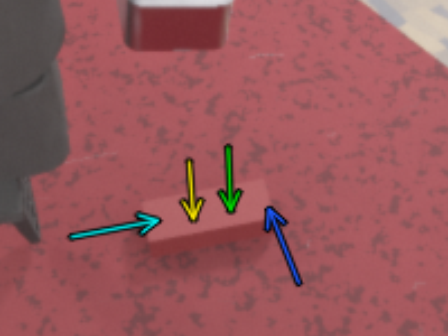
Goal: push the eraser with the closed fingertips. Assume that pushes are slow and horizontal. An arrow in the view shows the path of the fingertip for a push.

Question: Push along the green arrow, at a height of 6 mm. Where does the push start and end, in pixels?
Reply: From [228, 147] to [230, 209]

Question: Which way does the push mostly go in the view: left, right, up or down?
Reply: down

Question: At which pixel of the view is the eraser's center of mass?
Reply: [208, 217]

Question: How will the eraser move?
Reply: It slides, and turns clockwise by about 25° (seen from above).
